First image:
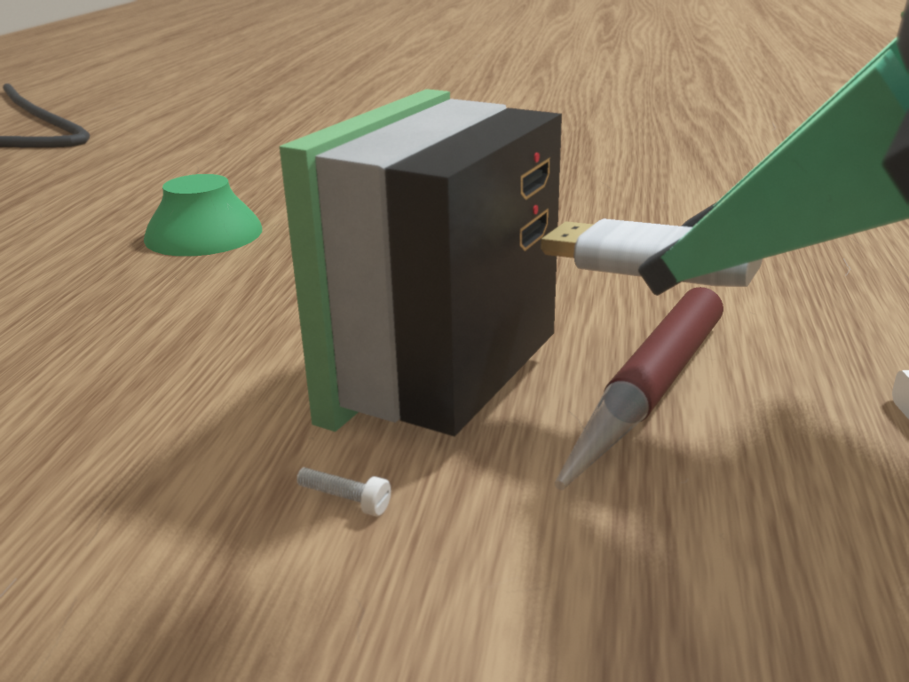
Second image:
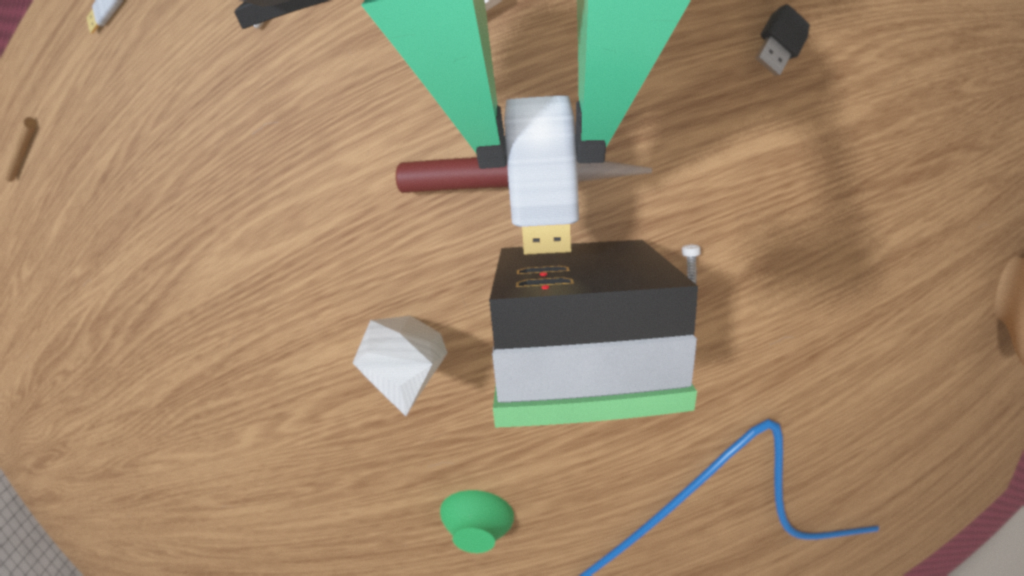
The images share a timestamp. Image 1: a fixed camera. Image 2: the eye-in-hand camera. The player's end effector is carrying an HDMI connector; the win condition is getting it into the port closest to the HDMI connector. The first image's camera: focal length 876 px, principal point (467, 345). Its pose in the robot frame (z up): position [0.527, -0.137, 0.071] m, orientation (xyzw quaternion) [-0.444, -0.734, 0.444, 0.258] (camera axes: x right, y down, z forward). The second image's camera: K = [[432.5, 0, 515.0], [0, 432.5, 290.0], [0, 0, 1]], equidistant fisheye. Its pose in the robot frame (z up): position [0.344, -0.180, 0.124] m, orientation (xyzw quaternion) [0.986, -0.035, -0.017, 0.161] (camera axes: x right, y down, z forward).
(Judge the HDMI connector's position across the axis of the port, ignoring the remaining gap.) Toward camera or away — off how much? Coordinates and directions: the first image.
1.4 mm toward the camera.
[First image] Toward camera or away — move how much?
1.4 mm away from the camera.
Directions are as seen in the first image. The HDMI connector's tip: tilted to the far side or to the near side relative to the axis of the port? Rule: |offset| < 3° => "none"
none
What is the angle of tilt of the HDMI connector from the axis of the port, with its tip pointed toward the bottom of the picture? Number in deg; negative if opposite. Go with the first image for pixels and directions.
3
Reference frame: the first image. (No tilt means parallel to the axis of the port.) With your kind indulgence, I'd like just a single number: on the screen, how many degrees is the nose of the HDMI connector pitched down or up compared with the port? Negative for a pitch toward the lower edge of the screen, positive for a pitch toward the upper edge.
-3°
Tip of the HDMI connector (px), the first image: (553, 239)
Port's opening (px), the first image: (534, 231)
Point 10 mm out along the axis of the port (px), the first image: (573, 237)
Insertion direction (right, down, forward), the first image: [-0.88, -0.21, 0.42]
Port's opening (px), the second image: (542, 269)
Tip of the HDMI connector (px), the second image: (547, 251)
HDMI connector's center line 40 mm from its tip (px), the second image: (538, 117)
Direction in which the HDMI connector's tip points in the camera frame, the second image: [0.08, 0.92, 0.37]
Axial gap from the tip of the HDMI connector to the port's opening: 5.6 mm
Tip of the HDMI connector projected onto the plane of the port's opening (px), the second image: (548, 268)
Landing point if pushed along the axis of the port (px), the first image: (531, 235)
